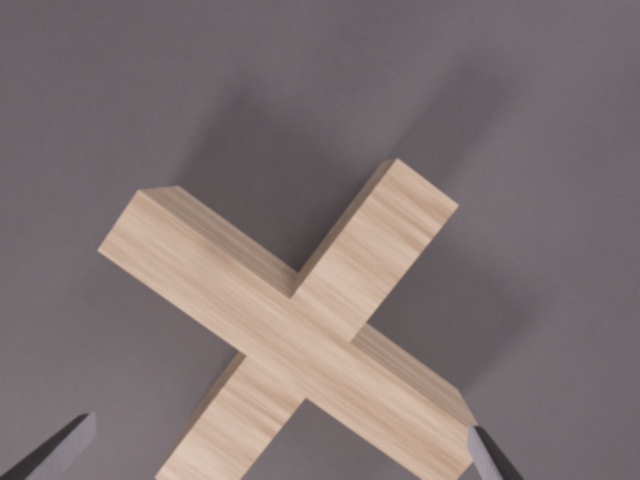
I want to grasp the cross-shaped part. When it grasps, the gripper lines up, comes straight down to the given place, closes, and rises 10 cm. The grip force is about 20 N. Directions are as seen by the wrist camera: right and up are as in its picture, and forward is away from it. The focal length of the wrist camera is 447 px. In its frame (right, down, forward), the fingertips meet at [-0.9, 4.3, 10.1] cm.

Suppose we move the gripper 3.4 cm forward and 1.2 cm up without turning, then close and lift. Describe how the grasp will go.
It's held firmly, and lifts cleanly.
